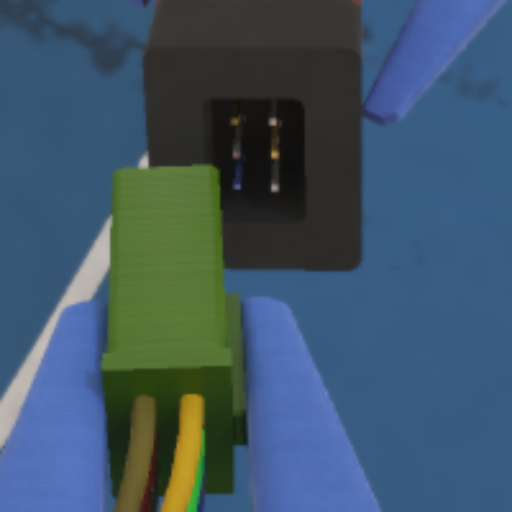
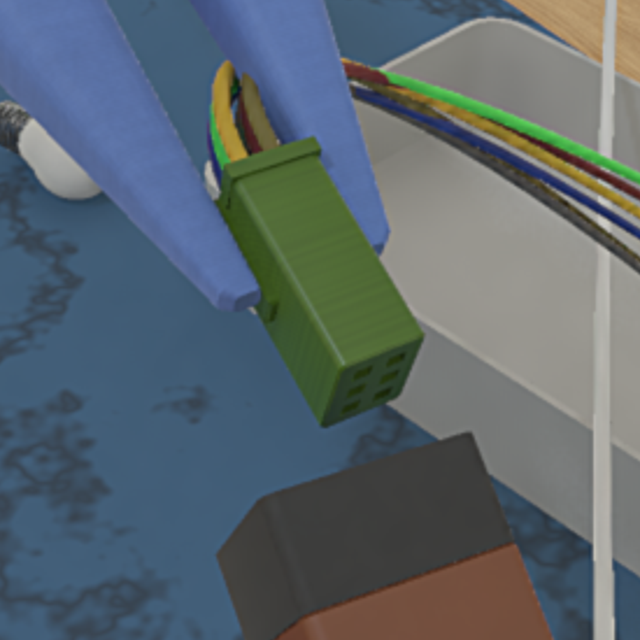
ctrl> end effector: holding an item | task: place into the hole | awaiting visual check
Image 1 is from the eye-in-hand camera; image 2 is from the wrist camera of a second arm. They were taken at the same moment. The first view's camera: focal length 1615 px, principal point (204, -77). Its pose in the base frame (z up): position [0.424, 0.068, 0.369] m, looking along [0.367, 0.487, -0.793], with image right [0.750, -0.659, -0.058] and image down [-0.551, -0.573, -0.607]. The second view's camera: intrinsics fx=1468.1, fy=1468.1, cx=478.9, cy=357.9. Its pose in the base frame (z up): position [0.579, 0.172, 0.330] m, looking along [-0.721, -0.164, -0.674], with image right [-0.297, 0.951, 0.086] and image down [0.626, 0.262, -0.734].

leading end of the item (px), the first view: (168, 221)
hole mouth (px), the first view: (254, 162)
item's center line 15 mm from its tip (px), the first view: (169, 329)
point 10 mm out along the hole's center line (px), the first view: (249, 212)
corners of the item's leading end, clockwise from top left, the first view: (111, 166), (218, 162), (221, 273), (119, 277)
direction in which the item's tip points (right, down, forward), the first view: [-0.03, -0.54, 0.84]
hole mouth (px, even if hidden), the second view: (338, 496)
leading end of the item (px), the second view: (372, 383)
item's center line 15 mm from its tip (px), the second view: (311, 277)
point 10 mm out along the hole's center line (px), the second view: (307, 410)
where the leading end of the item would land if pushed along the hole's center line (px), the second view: (407, 475)
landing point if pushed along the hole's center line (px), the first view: (178, 166)
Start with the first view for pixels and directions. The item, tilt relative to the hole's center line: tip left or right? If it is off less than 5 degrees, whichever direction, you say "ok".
left
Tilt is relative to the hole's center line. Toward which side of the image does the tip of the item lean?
Left
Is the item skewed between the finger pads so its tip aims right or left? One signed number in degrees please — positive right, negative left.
0
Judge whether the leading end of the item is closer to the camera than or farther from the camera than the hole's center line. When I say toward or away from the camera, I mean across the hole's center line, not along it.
farther
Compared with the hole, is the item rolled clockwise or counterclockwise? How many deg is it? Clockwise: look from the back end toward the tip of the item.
1 degree clockwise
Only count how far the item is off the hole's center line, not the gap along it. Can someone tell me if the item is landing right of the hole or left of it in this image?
It's landing left of it.
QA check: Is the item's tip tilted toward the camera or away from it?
The tip is tilted 9° toward the camera.
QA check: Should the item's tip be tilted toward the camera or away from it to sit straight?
The tip should be tilted 9° away from the camera.
